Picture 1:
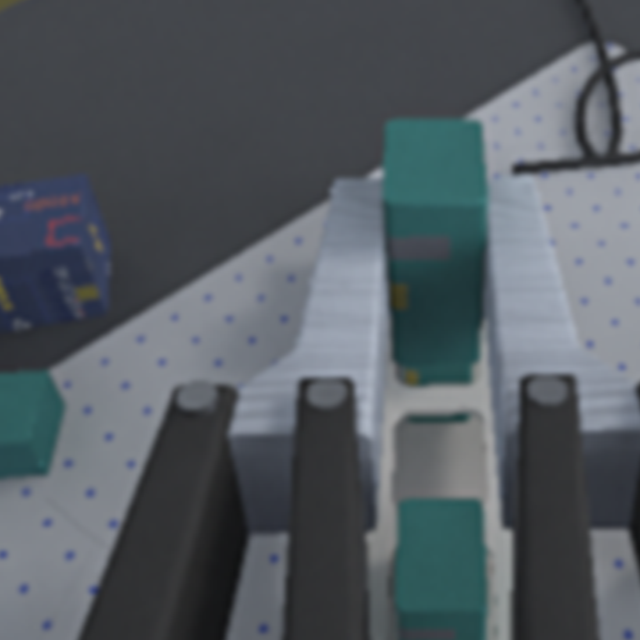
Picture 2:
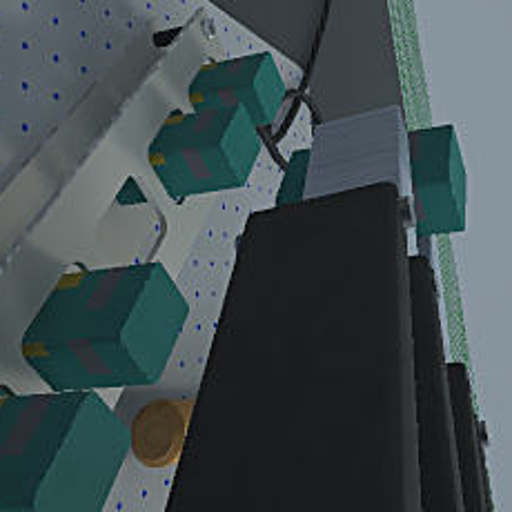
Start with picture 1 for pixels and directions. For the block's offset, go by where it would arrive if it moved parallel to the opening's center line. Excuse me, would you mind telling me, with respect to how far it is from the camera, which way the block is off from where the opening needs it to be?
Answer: Too far from the camera

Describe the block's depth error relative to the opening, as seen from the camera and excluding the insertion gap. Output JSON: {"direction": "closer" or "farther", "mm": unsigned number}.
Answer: {"direction": "farther", "mm": 1.7}
